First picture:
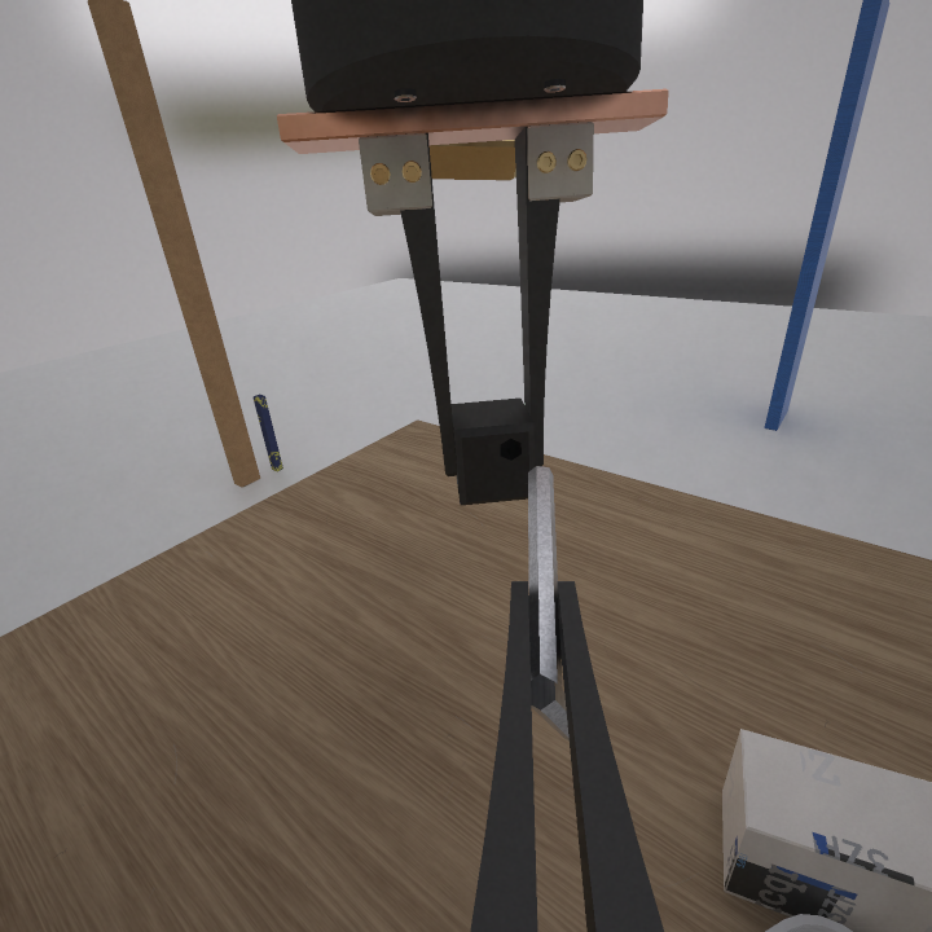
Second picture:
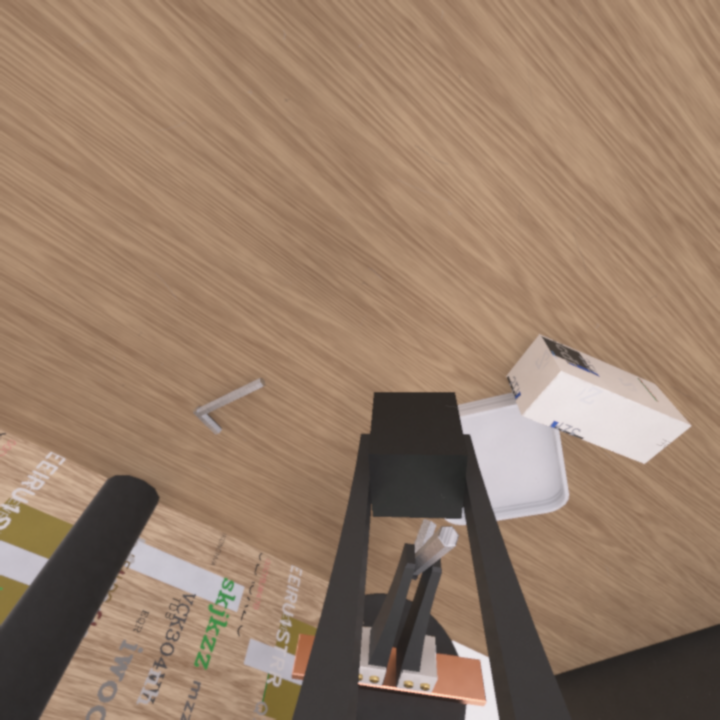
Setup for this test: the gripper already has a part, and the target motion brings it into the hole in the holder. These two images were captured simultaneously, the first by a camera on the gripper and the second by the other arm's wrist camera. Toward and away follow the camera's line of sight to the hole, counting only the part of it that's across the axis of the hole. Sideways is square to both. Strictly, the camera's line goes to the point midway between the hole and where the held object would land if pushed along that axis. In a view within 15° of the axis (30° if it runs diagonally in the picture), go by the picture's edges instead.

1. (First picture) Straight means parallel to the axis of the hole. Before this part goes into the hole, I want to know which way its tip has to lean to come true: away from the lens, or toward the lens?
Away from the lens
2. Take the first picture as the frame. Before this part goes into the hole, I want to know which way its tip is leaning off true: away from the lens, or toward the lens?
Toward the lens
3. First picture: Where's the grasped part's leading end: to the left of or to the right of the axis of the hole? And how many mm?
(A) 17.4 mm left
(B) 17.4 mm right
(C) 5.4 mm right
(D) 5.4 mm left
C
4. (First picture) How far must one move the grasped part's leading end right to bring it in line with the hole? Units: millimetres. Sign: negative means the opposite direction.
-5.4
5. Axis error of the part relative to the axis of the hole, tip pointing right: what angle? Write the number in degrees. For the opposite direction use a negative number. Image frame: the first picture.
17
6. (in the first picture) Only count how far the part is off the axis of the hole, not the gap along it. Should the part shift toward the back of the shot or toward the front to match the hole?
Toward the front
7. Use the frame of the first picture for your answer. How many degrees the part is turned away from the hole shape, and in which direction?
21° counterclockwise
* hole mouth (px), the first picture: x=510, y=449
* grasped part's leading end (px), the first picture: x=540, y=472
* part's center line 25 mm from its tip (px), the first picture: x=542, y=548
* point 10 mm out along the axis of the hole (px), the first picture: x=516, y=463
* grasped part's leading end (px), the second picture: x=448, y=535
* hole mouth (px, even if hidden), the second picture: x=431, y=501
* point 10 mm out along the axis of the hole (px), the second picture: x=430, y=523
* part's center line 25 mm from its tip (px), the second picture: x=430, y=551
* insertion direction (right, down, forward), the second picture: [-0.06, -0.86, -0.51]
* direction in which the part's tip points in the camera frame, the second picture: [0.08, -0.59, -0.80]
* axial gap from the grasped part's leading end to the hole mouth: 16.3 mm
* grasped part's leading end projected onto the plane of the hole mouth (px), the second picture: x=451, y=500
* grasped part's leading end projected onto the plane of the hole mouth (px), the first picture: x=529, y=449
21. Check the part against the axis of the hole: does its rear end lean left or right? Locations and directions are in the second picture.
left
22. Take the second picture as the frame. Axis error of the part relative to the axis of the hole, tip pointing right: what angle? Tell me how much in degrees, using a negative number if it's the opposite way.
13
